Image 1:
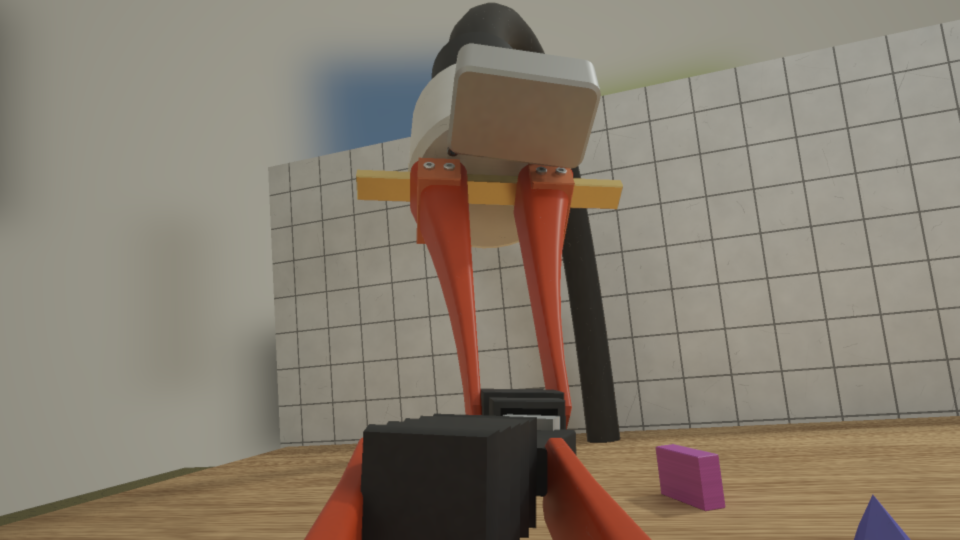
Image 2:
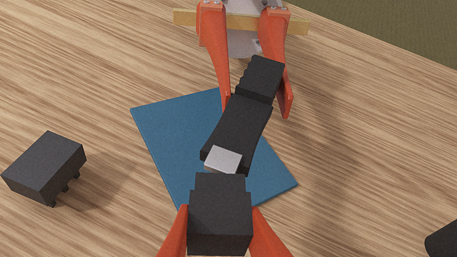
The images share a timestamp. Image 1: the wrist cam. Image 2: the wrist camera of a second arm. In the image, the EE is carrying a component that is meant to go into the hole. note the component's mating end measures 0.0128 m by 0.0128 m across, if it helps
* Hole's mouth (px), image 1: x=529, y=438
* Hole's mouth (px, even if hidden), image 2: x=218, y=184

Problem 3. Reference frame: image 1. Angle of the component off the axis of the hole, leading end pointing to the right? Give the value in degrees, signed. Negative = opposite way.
21.0

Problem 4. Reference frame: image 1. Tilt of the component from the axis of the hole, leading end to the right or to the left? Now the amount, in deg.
Right, 21.0°
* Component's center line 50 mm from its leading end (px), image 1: x=475, y=472
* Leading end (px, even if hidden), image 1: x=533, y=442
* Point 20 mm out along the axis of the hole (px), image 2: x=219, y=144
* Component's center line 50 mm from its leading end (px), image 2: x=253, y=98
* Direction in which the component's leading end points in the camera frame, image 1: [0.28, 0.16, 0.95]
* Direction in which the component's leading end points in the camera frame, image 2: [-0.35, 0.71, -0.61]
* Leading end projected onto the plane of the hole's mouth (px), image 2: x=217, y=185

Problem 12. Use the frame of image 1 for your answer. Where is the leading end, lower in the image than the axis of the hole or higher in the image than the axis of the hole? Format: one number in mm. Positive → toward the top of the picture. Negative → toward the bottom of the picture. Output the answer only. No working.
-0.5
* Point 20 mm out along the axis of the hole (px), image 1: x=544, y=450
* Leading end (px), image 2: x=217, y=177

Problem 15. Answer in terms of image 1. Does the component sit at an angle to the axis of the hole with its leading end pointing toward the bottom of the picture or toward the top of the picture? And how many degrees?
Down, 1.8°
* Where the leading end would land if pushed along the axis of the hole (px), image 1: x=531, y=440
